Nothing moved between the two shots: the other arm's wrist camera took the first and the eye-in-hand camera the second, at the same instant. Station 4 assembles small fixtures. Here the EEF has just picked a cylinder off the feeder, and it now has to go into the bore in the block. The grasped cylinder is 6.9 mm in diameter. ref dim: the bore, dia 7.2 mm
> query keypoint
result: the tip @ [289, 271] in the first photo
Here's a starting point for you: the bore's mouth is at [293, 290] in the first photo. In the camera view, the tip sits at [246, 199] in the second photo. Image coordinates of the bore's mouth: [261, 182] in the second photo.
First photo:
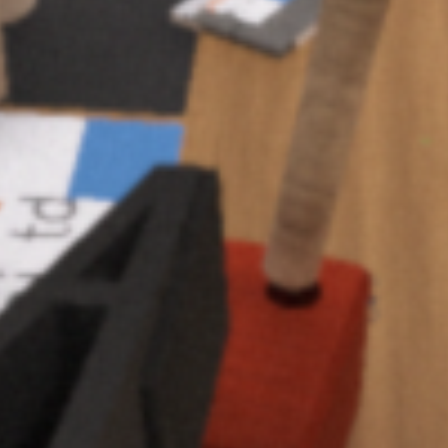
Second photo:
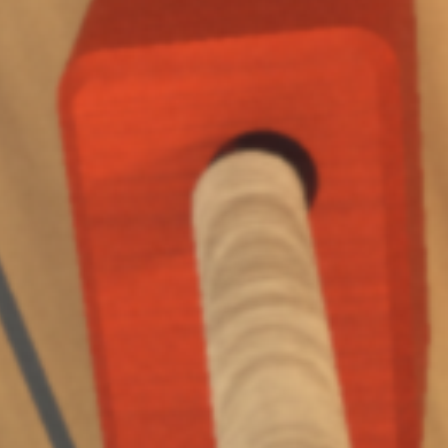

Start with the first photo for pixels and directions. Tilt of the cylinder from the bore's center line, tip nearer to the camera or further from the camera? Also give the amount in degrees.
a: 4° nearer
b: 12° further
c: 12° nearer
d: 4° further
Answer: d
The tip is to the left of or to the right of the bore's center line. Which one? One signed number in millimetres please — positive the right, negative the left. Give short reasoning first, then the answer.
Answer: Tip at [289, 271], bore at [293, 290]
Gap along the axis ≈ 2.7 mm
Pushed straight in, it lands at [289, 288]
Its miss has a component of 5.0 px to the left
Scale that way ≈ 8.01 px/mm
Offset = 5.0 / 8.01 = 0.6 mm
=> -0.6
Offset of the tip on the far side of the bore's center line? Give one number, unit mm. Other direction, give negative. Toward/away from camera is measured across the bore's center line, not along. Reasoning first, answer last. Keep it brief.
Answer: The first photo: tip at [289, 271], bore at [293, 290]
The second photo: tip at [246, 199], bore at [261, 182]
Let g be the gap along the axis, d the offset away from the first photo's camera, and s the offset to the right in the first photo
s ≈ -0.6 mm
In the first photo it looks 2.3 mm out along the axis: 0.76 g + 0.65 d = 2.3
In the second photo it looks 1.1 mm out along the axis: 0.42 g - 0.8 d - 0.43 s = 1.1
Solving: g = 2.7 mm, d = 0.4 mm
=> +0.4
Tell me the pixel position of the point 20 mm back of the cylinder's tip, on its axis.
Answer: [320, 147]
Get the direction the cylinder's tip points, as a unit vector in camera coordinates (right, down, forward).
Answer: [-0.23, 0.69, 0.69]
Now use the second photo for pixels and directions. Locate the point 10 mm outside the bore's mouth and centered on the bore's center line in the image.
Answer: [247, 252]
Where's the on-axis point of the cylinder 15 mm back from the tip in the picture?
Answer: [263, 312]
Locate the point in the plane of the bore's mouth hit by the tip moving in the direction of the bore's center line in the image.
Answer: [250, 180]
